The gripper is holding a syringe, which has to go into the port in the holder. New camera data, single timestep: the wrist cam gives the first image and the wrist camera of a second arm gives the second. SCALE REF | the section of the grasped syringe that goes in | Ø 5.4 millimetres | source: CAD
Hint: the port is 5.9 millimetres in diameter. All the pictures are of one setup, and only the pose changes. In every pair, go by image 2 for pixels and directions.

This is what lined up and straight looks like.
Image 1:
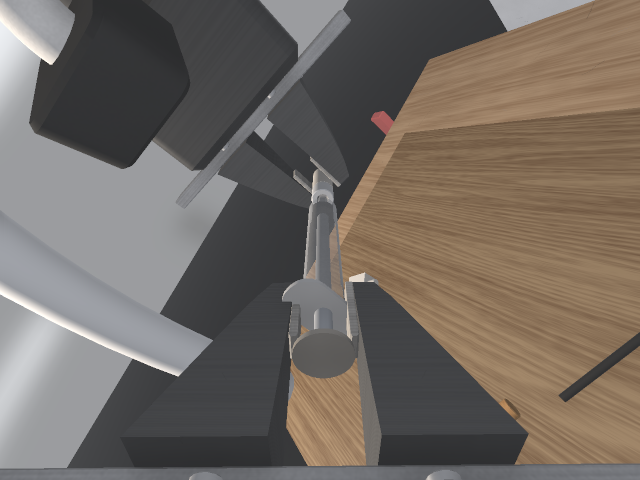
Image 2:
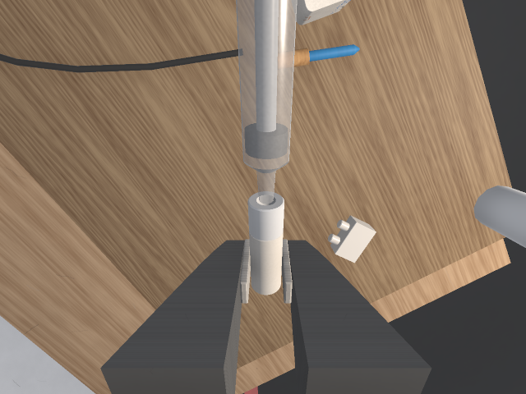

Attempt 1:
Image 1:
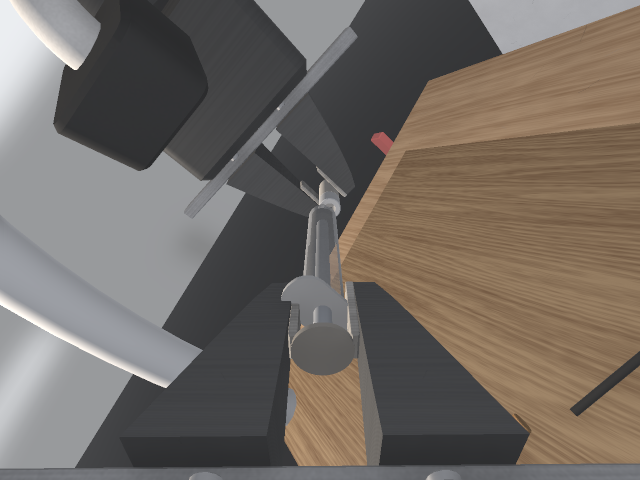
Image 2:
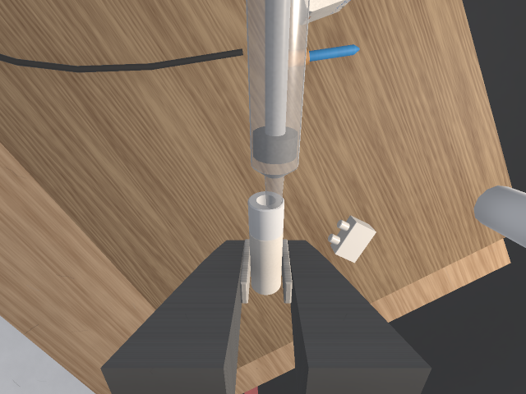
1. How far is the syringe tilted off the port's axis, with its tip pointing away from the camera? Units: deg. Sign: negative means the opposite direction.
0
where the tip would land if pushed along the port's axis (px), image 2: (273, 205)
